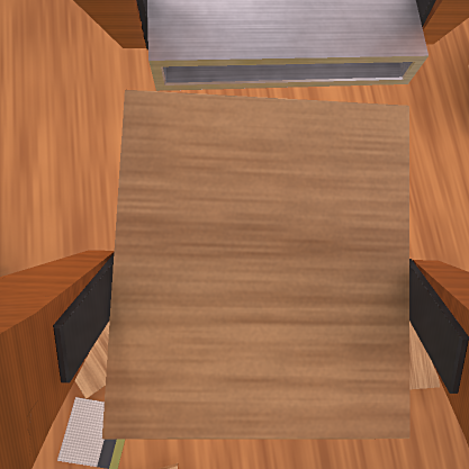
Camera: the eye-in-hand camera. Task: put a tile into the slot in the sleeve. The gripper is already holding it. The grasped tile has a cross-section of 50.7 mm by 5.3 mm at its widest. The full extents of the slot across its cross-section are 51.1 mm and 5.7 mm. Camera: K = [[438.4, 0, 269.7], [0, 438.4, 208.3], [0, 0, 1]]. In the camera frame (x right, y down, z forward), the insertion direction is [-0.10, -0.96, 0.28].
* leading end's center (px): (269, 102)
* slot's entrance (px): (290, 73)
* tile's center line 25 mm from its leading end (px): (265, 238)
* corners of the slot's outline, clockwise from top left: (162, 67), (413, 62), (402, 78), (166, 84)
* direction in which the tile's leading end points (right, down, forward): [0.03, -0.99, 0.10]
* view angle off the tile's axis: 70.6 deg
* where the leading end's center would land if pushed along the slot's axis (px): (263, 53)
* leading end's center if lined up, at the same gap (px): (296, 119)
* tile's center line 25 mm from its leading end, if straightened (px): (283, 234)

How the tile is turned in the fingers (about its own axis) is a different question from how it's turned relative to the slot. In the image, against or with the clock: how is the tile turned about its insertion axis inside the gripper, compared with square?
with the clock

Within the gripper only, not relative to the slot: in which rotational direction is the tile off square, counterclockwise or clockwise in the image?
Clockwise

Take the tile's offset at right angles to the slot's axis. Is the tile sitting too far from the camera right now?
No

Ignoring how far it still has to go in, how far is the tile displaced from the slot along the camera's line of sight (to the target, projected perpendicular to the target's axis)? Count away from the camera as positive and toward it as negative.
-7.9 mm

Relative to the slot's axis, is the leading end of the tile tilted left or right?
right

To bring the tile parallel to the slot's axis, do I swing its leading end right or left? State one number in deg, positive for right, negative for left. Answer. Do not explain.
-8.2

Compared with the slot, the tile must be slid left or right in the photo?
Right

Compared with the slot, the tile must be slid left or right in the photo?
Right

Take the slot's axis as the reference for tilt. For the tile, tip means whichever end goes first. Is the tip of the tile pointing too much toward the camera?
Yes

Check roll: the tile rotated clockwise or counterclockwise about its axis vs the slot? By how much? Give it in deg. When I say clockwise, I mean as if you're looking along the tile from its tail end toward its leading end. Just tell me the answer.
2.3 deg counterclockwise

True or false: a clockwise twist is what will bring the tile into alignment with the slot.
True
